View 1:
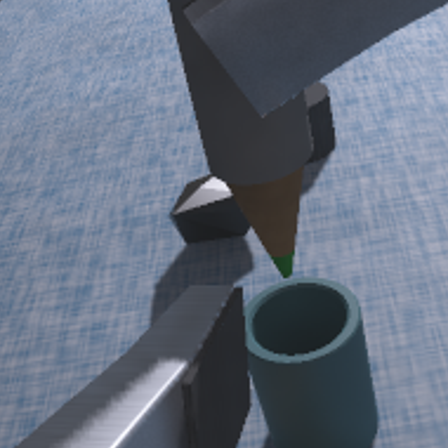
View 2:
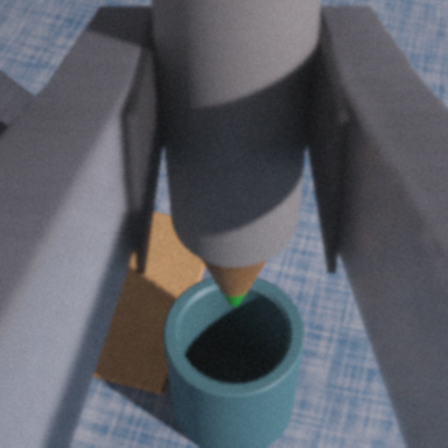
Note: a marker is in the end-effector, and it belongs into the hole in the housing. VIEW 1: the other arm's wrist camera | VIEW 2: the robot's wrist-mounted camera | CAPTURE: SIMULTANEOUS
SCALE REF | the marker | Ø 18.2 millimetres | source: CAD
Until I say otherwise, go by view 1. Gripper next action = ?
It's lined up and straight, so guide it straight in.
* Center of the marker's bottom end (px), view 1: (287, 275)
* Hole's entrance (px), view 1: (298, 317)
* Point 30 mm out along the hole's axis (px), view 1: (269, 193)
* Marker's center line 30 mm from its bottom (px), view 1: (257, 139)
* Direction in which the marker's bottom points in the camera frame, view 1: [0.08, 0.75, 0.66]
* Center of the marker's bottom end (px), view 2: (234, 301)
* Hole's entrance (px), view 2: (233, 332)
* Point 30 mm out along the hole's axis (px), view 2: (234, 243)
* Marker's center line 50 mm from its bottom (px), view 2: (235, 106)
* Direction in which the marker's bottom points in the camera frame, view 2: [0.00, 0.74, 0.67]
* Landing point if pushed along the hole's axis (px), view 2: (233, 331)
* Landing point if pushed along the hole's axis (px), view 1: (297, 317)
